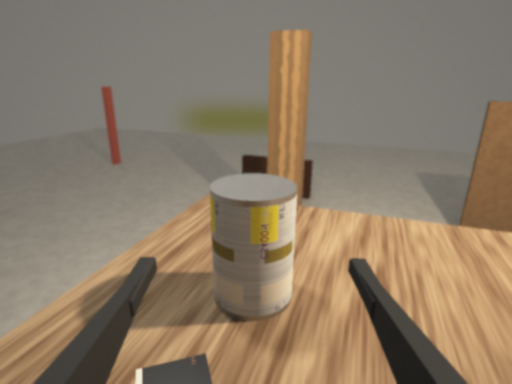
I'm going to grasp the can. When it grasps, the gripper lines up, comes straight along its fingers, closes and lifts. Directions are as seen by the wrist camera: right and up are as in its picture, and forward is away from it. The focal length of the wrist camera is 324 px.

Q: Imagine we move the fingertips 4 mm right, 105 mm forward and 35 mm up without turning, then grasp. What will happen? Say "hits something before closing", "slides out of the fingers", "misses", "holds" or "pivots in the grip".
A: holds

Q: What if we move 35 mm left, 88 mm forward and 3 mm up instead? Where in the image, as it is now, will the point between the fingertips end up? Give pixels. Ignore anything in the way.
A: [209, 235]

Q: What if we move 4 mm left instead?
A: [245, 264]

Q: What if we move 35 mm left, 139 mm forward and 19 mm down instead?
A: [217, 251]

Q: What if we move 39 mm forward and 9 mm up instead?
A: [253, 236]

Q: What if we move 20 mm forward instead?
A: [253, 256]

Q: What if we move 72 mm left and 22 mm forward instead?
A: [130, 256]

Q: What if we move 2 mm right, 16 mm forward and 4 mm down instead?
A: [256, 265]

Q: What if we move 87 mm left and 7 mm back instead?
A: [77, 267]
